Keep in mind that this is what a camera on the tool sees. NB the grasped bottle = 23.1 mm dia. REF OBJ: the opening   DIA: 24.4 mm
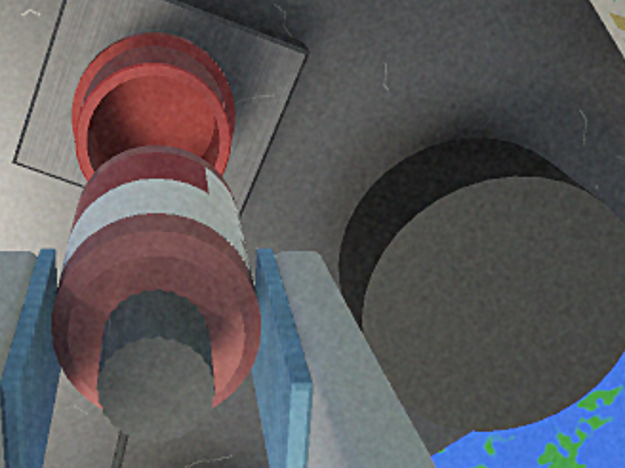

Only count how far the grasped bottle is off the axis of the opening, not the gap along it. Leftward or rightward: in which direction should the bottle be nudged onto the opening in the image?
Leftward
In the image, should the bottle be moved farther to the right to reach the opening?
No
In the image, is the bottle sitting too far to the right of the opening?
Yes
